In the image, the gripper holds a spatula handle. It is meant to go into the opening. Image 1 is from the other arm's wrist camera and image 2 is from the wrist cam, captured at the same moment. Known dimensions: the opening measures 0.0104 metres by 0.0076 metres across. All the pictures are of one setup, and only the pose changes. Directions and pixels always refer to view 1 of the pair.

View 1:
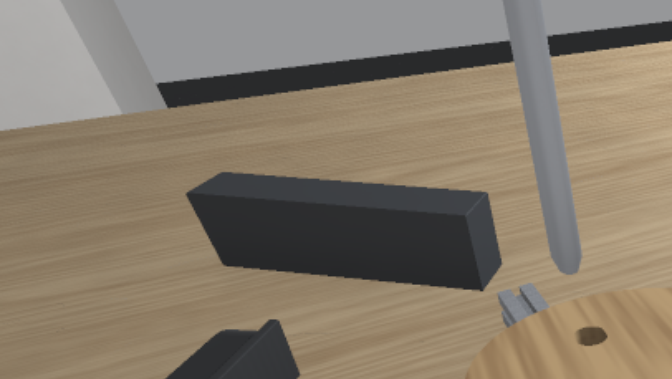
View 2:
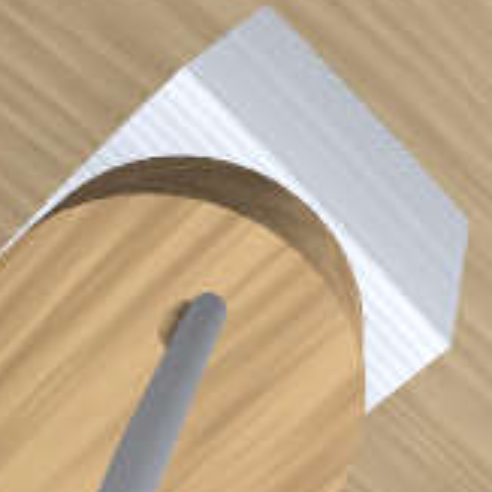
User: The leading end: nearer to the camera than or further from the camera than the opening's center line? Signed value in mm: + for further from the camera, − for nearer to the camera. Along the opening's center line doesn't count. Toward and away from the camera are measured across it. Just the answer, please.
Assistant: 9.1
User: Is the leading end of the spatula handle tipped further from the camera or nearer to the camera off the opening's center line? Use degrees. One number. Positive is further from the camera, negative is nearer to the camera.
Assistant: 1
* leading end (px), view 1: [569, 270]
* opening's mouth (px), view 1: [590, 335]

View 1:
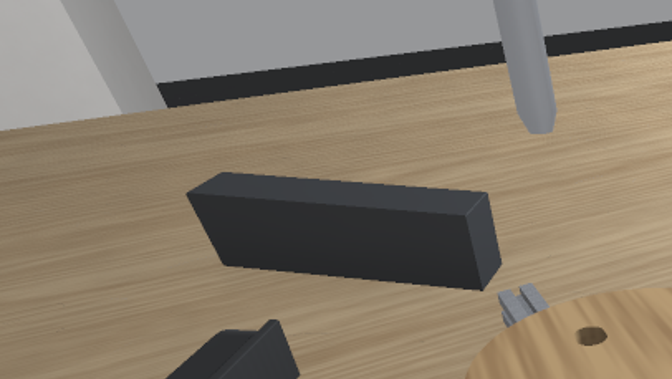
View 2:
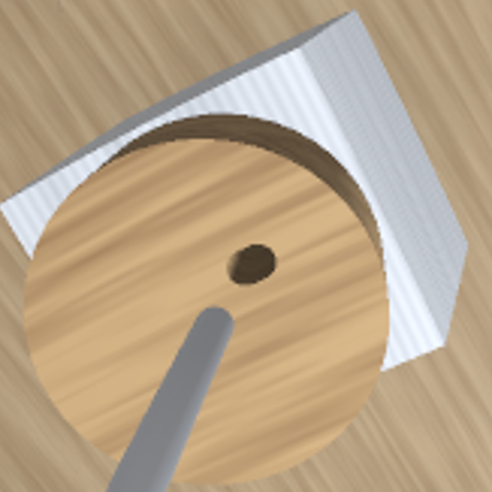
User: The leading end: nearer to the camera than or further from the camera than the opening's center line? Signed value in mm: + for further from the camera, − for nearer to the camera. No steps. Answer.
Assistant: -1.1
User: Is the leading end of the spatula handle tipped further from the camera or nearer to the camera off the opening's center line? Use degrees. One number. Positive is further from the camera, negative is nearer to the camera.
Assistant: 1
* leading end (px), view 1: [541, 131]
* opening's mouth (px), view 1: [590, 335]

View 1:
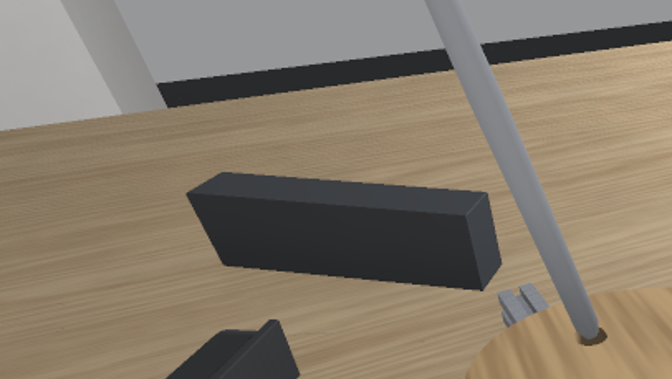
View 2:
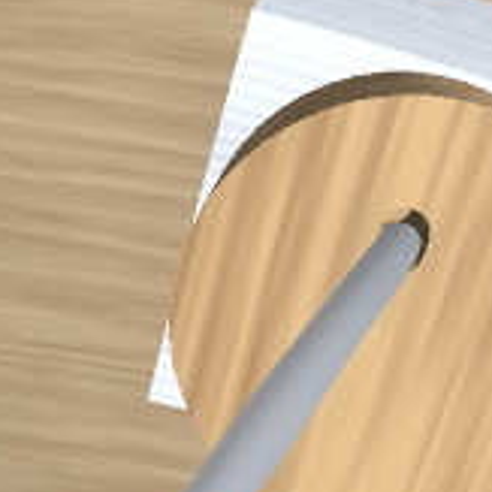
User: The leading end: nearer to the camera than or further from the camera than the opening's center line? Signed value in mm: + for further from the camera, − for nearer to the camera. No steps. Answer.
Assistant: 0.4
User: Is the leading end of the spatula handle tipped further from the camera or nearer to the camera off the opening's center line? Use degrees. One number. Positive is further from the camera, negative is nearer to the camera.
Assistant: 15
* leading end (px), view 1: [590, 331]
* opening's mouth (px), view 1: [590, 335]

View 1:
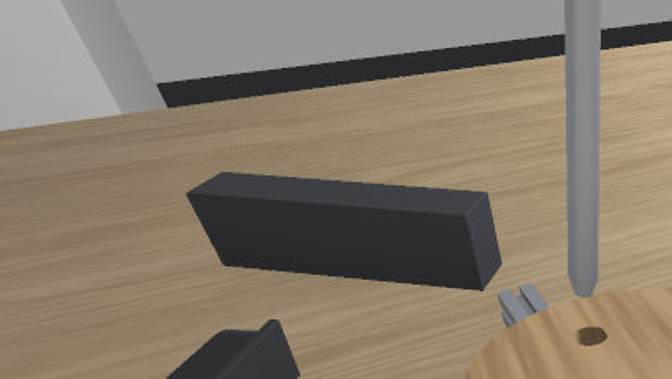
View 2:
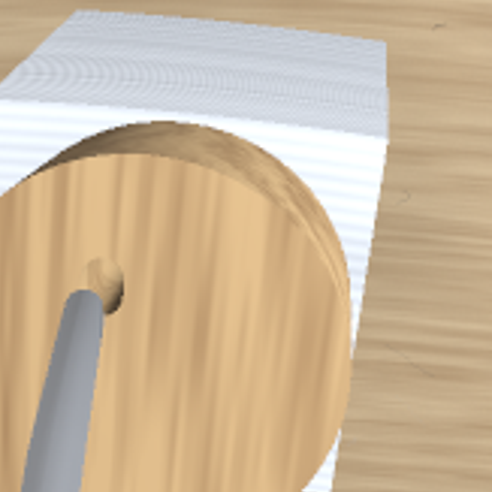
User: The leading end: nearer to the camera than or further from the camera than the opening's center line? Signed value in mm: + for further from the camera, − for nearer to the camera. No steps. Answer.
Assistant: -0.2
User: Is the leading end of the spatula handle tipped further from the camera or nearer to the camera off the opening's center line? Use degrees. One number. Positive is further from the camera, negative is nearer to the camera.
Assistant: -2
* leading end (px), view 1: [583, 293]
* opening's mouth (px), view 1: [590, 335]
